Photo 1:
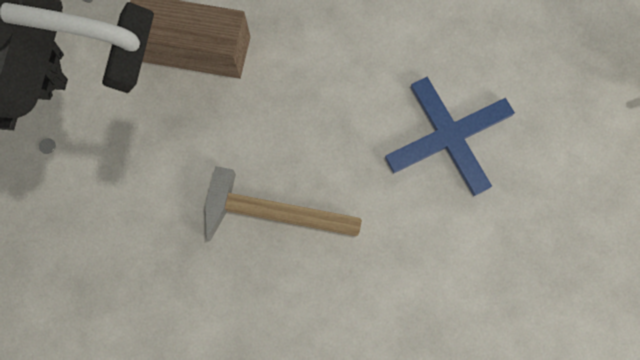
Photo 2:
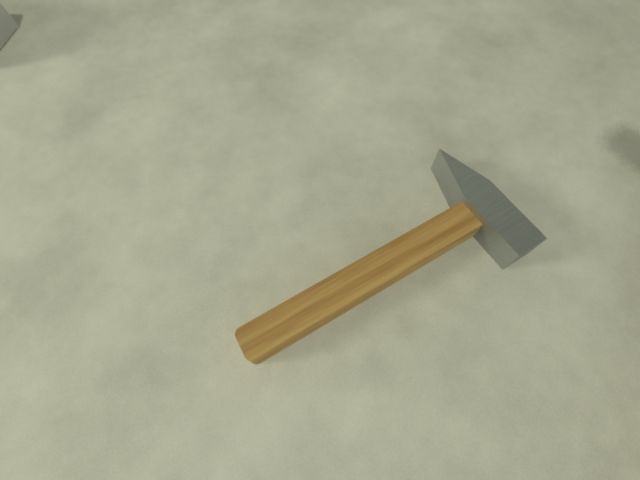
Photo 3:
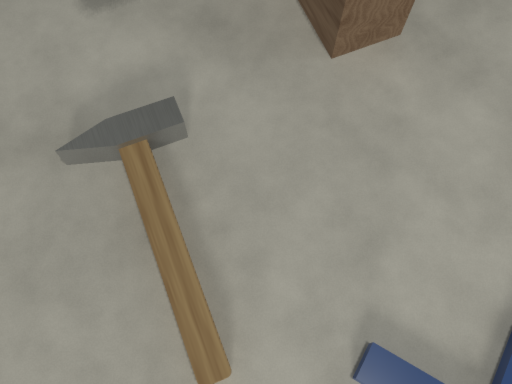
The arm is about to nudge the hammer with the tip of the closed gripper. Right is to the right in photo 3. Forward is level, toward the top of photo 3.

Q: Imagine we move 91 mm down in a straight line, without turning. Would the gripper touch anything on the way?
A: No
